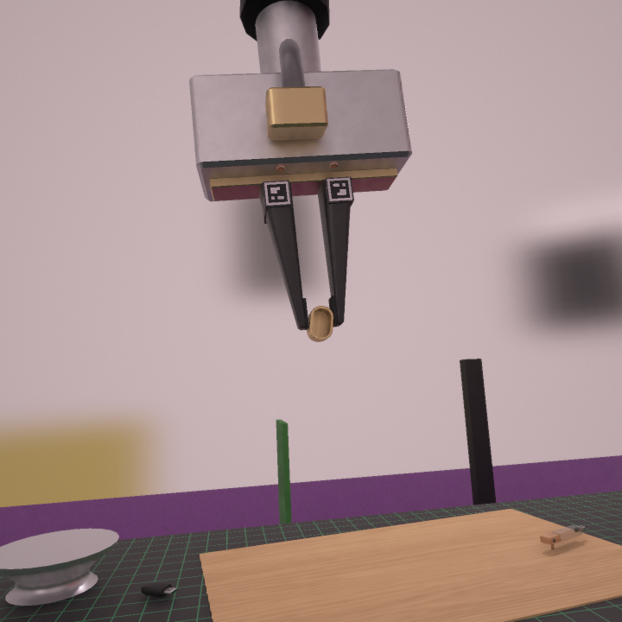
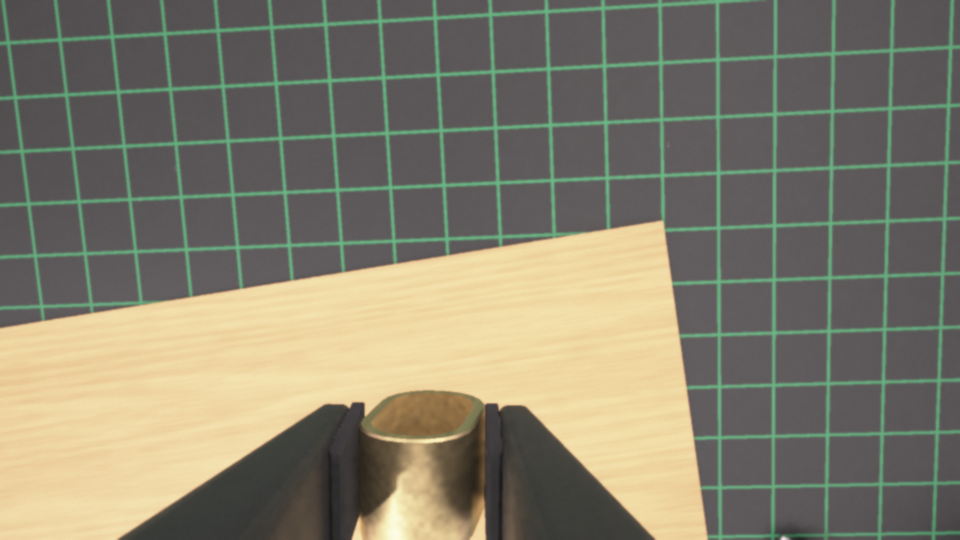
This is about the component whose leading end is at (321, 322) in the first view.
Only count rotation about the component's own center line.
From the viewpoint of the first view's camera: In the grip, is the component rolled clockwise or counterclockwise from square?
clockwise

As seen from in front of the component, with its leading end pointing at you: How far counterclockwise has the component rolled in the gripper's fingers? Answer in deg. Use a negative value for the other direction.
-11.0

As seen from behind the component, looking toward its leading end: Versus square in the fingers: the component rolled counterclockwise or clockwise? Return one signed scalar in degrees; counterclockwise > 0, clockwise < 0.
+11.0

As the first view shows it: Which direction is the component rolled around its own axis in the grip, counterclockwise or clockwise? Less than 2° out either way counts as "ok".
clockwise
